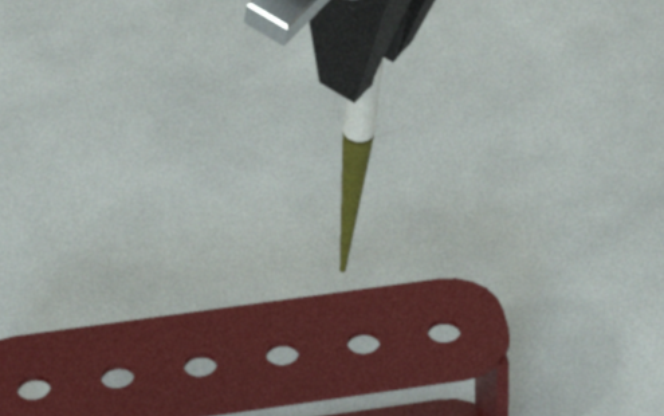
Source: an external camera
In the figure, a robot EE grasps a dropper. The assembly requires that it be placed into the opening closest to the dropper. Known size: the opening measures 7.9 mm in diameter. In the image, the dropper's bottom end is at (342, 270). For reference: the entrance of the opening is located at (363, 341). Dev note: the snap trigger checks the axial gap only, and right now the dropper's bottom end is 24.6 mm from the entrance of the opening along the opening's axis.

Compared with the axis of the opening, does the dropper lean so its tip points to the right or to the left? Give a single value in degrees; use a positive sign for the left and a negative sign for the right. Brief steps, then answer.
Tip at (342, 270)
50 mm back along its center line: (360, 111)
If it were straight, that would be at (336, 109)
The difference has a component of 24.2 px to the right
At about 4.42 px/mm, that's 24.2 / 4.42 = 5.5 mm
Its top leans asin(5.5 / 50) = 6° that way, so its tip points to the left
=> 6
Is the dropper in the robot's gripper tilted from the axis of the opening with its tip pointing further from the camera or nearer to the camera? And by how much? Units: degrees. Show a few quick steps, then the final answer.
If it were straight, the dropper would be seen about 47° from end-on
It's seen about 46° from end-on
Its top leans 47 - 46 = 1° nearer to the camera, so its tip points further from the camera
=> Further, 1 deg
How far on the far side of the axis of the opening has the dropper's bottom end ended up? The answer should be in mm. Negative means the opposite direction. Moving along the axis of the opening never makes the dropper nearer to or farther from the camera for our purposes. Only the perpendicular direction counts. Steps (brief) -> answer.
Tip at (342, 270), opening at (363, 341)
Gap along the axis ≈ 24.6 mm
Pushed straight in, it lands at (345, 343)
Its miss has a component of 1.1 px nearer to the camera
Scale that way ≈ 2.92 px/mm
Offset = 1.1 / 2.92 = 0.4 mm
=> -0.4
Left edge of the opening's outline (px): (347, 342)
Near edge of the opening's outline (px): (364, 353)
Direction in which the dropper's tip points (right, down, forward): [-0.11, 0.77, 0.63]
